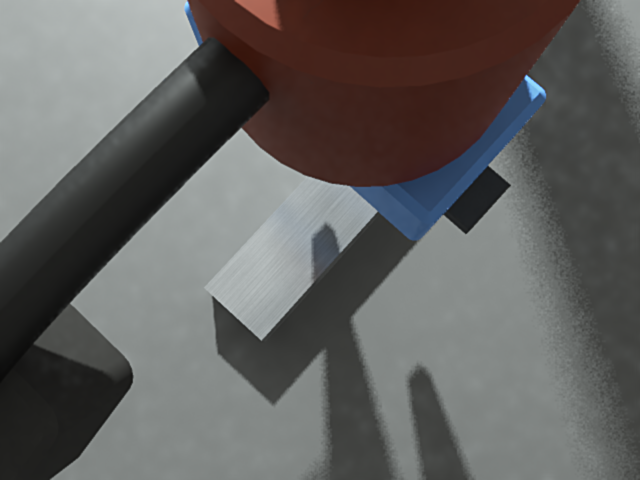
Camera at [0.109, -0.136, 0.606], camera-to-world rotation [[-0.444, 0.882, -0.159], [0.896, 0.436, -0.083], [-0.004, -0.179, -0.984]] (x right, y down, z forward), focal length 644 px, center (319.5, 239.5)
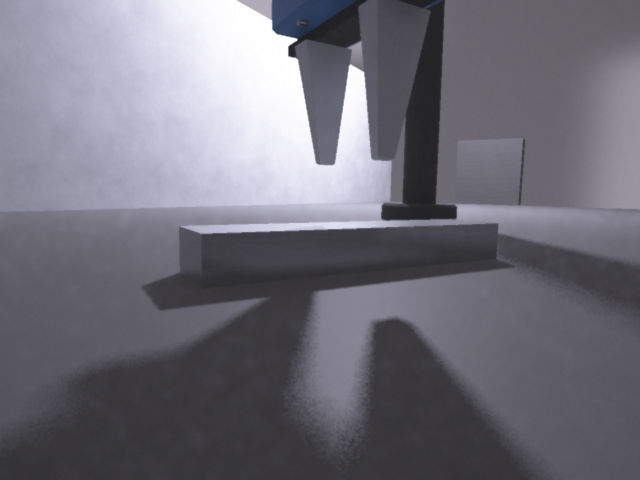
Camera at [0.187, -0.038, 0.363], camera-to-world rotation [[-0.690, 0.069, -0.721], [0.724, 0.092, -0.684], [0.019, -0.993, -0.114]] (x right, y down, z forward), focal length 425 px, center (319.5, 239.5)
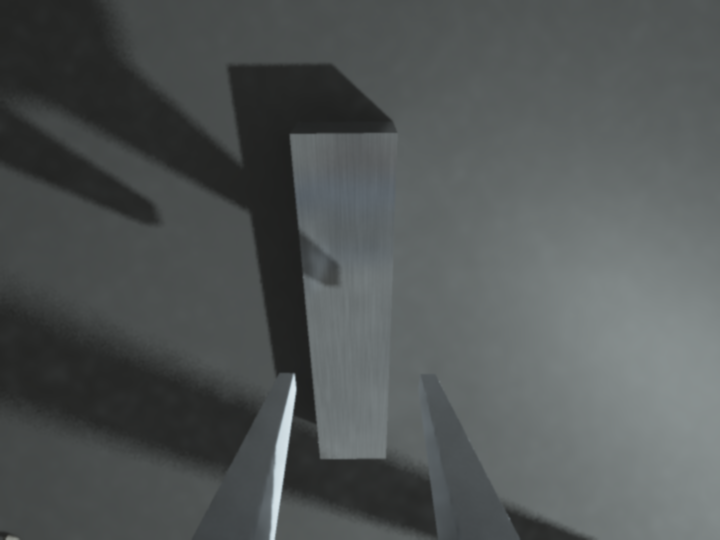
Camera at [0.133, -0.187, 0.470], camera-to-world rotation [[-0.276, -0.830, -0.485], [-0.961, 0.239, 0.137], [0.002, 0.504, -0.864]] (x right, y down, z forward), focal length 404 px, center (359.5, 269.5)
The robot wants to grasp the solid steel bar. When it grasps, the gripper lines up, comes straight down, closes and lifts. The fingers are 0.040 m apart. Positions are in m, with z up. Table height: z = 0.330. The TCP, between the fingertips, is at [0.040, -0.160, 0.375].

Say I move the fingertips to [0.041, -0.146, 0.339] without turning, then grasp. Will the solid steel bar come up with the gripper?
No.

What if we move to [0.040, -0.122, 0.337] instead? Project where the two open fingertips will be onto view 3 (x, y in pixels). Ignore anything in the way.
[222, 331] and [318, 331]
